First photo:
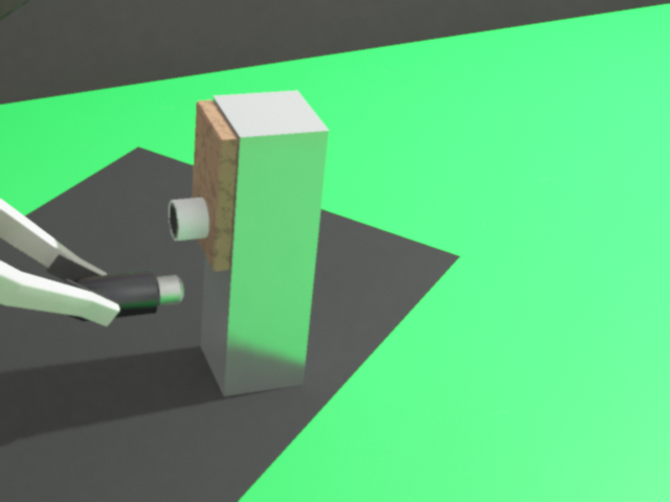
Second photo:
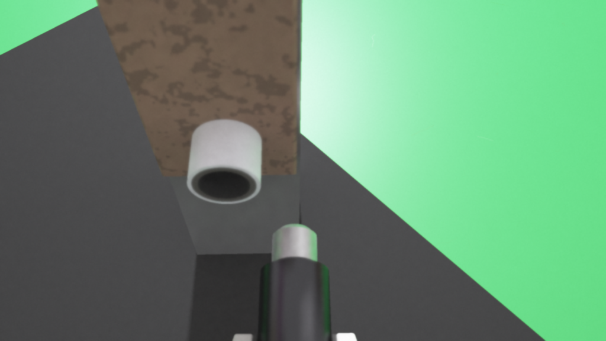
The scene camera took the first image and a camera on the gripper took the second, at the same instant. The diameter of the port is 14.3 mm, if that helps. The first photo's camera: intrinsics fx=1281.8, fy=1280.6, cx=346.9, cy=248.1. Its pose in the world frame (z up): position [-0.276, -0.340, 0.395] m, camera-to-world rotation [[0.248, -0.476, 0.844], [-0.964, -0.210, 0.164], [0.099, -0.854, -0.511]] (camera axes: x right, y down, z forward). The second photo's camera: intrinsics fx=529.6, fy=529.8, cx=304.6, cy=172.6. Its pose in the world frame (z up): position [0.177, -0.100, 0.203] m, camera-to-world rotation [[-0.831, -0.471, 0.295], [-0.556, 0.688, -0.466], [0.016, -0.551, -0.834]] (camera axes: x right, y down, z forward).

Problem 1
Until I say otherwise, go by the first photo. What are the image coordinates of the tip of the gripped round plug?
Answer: (181, 288)
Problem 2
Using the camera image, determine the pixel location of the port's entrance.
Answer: (173, 220)
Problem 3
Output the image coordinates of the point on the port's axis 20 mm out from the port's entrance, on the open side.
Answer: (133, 224)
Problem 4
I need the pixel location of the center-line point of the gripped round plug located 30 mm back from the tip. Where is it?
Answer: (119, 295)
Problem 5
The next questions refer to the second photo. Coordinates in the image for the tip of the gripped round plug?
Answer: (294, 231)
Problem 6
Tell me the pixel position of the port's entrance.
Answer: (224, 185)
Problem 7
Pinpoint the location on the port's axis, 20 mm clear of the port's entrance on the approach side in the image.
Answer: (219, 252)
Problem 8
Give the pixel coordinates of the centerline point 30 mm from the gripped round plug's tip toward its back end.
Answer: (294, 325)
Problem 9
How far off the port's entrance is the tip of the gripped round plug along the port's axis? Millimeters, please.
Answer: 0.2 mm
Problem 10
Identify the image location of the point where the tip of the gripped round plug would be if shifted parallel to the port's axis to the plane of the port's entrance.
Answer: (294, 230)
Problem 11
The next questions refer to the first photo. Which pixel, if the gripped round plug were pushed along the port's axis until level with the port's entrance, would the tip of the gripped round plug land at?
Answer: (181, 288)
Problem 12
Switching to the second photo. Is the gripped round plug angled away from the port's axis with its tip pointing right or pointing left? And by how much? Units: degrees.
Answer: right, 1 degree
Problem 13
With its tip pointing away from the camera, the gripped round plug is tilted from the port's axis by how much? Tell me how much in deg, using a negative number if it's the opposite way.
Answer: 0
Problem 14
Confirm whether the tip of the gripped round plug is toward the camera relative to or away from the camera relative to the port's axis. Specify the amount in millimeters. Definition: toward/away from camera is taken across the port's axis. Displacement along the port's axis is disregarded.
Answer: away, 26.2 mm
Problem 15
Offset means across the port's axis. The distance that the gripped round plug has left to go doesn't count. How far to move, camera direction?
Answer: 26.2 mm toward the camera.
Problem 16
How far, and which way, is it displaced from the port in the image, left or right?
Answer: 20.9 mm right
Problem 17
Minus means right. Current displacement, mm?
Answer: -20.9 mm
